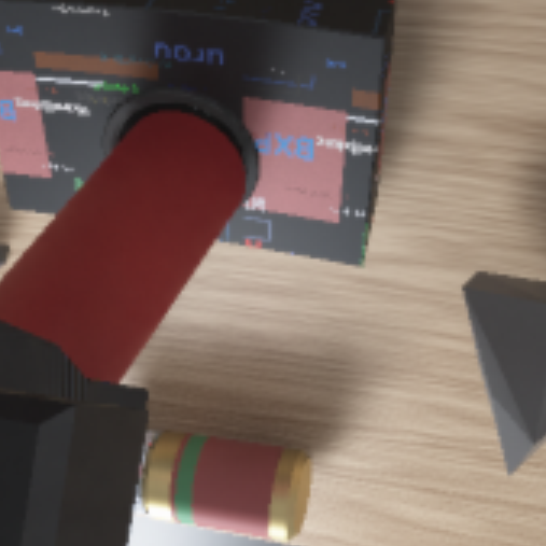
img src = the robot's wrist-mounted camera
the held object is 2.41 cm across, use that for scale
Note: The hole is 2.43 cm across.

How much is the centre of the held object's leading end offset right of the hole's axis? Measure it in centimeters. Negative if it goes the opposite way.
+0.16
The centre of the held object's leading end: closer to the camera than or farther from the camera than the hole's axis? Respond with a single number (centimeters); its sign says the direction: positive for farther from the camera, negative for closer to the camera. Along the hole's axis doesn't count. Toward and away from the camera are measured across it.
-0.04
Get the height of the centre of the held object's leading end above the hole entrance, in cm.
0.20
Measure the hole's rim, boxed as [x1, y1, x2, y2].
[116, 105, 242, 210]
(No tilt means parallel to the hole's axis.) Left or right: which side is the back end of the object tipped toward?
Left
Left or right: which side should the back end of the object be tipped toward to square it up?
Right
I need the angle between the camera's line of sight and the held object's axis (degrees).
41
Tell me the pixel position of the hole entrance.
x=178, y=160
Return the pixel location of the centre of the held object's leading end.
x=184, y=168
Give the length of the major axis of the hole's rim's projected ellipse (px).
132
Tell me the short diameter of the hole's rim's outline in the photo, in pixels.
98
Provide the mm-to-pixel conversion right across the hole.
5.4
